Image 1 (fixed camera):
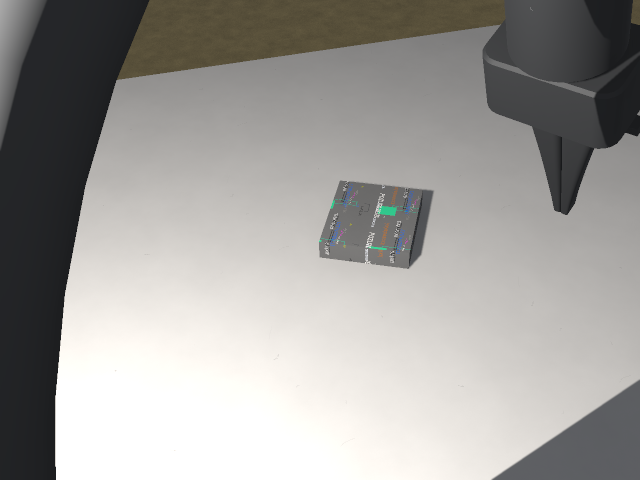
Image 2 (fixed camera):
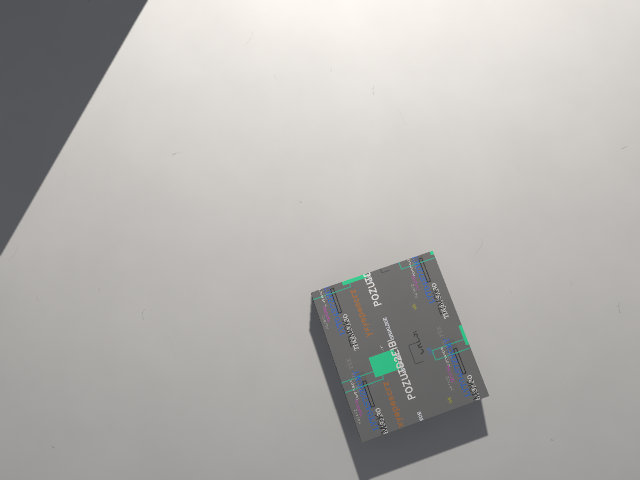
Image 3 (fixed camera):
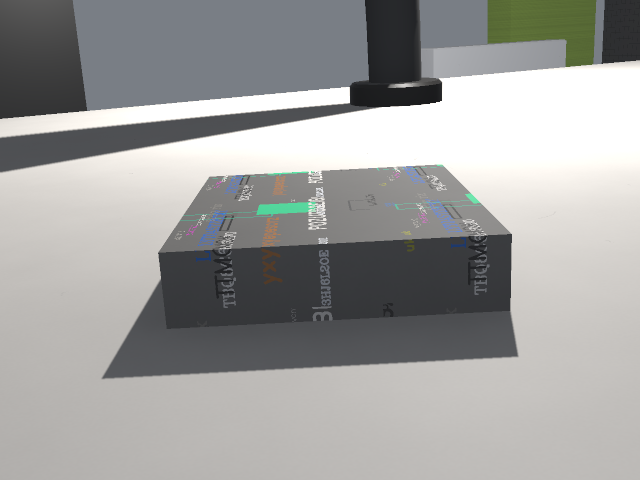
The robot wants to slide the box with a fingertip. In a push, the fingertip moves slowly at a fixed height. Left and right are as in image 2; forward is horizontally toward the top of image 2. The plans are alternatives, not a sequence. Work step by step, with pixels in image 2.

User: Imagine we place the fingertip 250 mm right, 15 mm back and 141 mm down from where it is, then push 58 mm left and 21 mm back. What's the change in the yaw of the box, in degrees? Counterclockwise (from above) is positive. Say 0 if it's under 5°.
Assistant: Center of mass: [396, 343]
Path: [469, 258] to [386, 288]
Looking along the push, its line passes 37 mm right of the center of mass.
Pushing on the right turns it counterclockwise.
Answer: 26

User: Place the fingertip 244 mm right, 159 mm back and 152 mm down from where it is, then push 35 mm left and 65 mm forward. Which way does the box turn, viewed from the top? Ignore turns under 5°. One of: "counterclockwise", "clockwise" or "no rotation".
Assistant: Center of mass: [396, 343]
Path: [468, 476] to [412, 374]
The line of the push goes through the center of mass.
That leaves almost no lever to turn it.
Answer: no rotation

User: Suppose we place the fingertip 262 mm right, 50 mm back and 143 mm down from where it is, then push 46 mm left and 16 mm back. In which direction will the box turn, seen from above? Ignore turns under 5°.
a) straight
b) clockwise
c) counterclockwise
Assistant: Center of mass: [396, 343]
Path: [489, 310] to [422, 333]
The line of the push goes through the center of mass.
That leaves almost no lever to turn it.
Answer: a

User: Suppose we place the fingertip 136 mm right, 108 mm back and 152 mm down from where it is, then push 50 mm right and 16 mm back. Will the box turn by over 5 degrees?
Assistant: Center of mass: [396, 343]
Path: [305, 396] to [378, 421]
Looking along the push, its line passes 53 mm right of the center of mass.
Pushing on the right turns it counterclockwise.
Answer: Yes.

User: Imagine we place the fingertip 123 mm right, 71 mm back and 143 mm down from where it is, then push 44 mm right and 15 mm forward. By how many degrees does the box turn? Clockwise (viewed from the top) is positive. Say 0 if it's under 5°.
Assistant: Center of mass: [396, 343]
Path: [285, 340] to [351, 317]
Looking along the push, its line passes 26 mm left of the center of mass.
Pushing on the left turns it clockwise.
Answer: 16
